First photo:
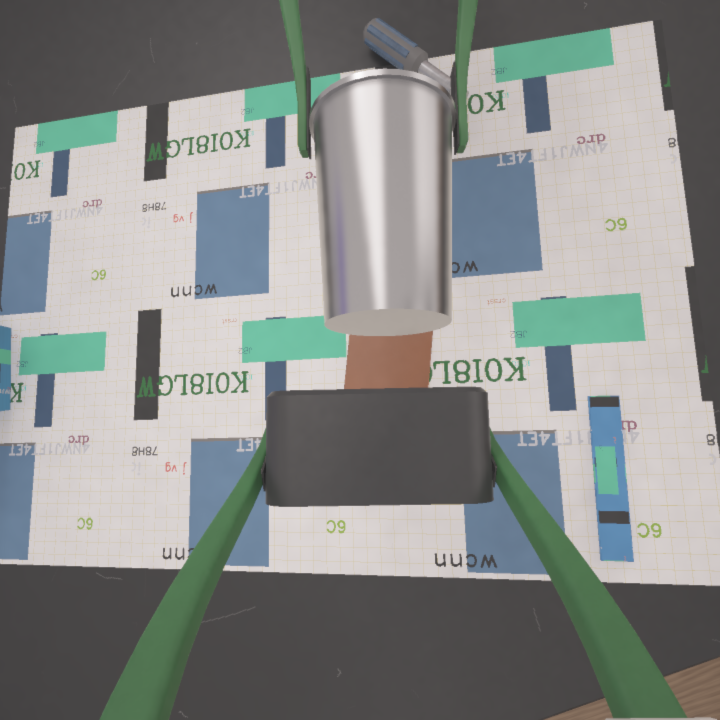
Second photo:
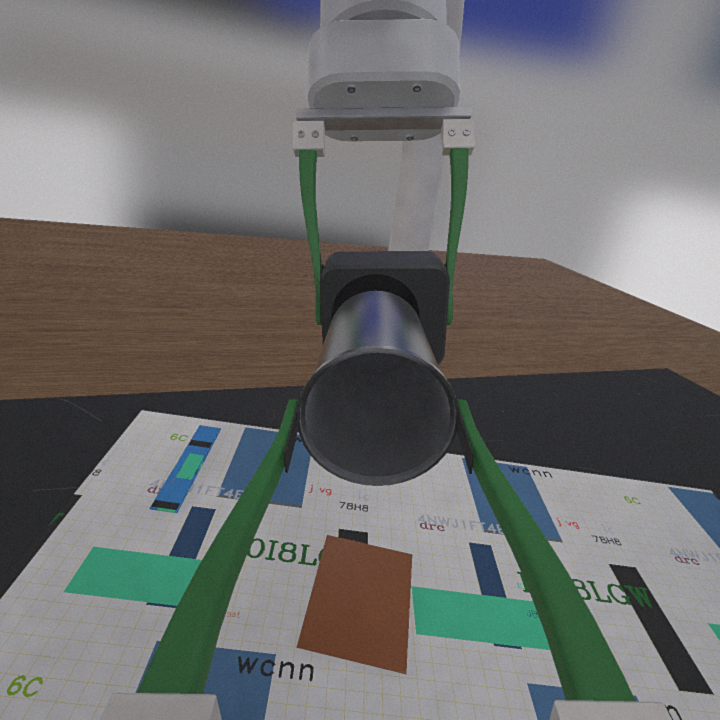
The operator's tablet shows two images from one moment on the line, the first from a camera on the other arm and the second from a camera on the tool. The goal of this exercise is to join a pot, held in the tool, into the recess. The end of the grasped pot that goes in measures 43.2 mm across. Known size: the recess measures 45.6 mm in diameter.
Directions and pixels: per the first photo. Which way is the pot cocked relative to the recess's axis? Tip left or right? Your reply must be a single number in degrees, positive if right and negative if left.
0
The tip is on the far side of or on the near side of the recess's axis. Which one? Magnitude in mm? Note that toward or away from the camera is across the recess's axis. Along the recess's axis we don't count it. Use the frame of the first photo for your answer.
0 mm
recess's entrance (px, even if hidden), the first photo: (389,394)
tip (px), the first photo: (387,324)
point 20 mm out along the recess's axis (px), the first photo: (387,335)
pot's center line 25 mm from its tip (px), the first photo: (385,254)
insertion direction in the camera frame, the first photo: [0.02, 0.99, -0.14]
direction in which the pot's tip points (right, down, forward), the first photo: [0.02, 0.99, -0.14]
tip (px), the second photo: (375,335)
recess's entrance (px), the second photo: (375,317)
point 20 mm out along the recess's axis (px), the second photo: (375,331)
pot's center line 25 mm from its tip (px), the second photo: (376,357)
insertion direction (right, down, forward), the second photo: [0.02, -0.43, 0.90]
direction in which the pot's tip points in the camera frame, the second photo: [0.02, -0.43, 0.90]
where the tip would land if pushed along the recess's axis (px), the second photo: (375,317)
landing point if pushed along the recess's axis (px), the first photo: (389,394)
